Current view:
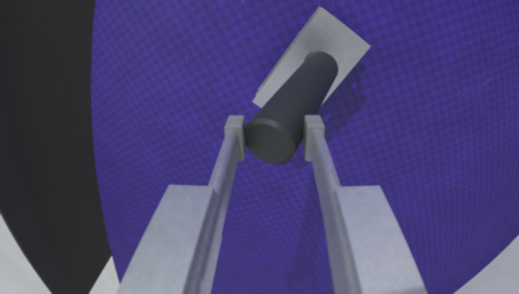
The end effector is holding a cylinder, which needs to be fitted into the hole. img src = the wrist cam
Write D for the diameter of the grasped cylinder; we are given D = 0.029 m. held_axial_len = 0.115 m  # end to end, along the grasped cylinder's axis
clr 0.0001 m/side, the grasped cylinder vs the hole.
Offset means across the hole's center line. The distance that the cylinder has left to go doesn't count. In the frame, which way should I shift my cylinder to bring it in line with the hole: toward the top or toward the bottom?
bottom

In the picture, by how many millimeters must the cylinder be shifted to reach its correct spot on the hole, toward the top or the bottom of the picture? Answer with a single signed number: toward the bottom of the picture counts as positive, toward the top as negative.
+8.4 mm

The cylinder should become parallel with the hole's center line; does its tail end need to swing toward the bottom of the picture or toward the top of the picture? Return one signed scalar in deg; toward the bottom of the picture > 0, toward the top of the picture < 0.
-7

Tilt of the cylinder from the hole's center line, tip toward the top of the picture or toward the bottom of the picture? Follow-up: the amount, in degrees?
up, 7°

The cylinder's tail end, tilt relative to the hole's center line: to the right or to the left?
left

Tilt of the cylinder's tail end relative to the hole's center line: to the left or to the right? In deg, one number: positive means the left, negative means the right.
17

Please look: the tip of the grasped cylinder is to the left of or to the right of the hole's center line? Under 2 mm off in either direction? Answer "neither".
neither
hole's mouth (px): (318, 64)
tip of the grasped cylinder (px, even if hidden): (322, 67)
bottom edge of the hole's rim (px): (316, 77)
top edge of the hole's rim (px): (319, 50)
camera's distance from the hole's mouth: 28.0 cm
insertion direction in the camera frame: [0.16, -0.51, 0.85]
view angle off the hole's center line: 14°
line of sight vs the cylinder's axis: 24°
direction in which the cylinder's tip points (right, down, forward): [0.44, -0.57, 0.70]

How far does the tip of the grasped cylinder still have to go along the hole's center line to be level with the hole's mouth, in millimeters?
Hard to tell when looking along the axis: probably 22 to 51 mm. A look from the side would help.
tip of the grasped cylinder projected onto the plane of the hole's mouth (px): (319, 56)
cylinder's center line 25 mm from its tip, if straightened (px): (324, 75)
